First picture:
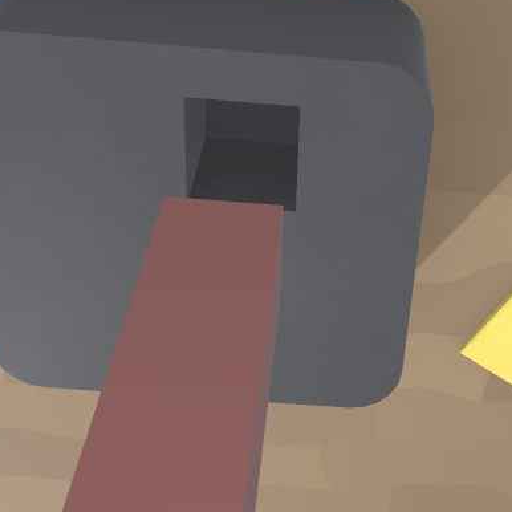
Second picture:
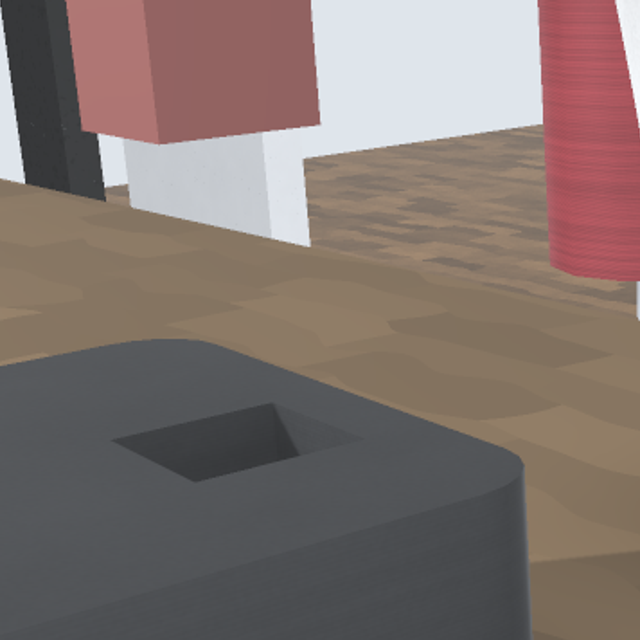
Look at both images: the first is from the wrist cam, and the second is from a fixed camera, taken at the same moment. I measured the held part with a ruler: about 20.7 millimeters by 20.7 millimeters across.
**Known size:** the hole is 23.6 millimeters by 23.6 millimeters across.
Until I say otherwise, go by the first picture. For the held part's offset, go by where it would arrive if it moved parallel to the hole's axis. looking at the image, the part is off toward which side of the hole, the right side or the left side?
the right side
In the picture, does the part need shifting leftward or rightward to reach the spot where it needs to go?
It needs shifting leftward.
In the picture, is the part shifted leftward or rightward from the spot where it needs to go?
It's shifted rightward.
